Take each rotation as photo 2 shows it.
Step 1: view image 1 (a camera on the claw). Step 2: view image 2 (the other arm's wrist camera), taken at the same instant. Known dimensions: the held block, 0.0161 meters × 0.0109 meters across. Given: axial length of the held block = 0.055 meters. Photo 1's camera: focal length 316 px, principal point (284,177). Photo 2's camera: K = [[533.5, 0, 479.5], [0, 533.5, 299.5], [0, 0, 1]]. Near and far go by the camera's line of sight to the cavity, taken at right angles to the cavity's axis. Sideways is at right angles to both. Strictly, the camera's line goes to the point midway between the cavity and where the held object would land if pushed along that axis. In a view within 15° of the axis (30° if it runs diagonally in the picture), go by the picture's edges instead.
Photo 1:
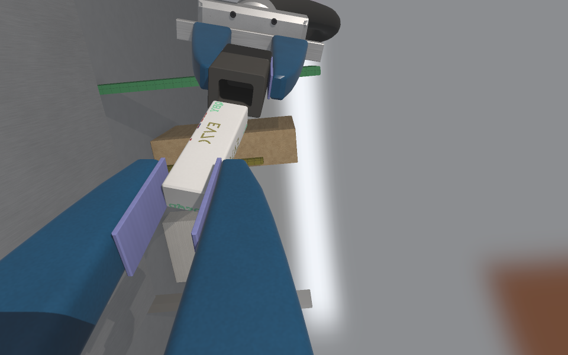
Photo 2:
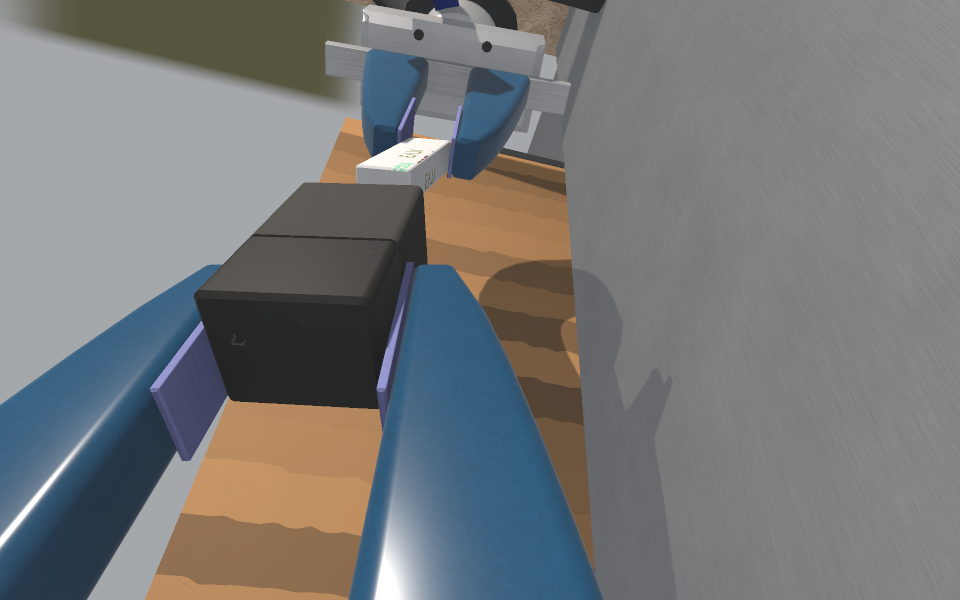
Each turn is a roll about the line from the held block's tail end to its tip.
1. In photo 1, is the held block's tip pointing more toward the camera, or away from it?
Away
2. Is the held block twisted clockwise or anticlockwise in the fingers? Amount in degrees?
Anticlockwise, 6 deg
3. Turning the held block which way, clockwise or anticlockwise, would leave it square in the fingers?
Clockwise
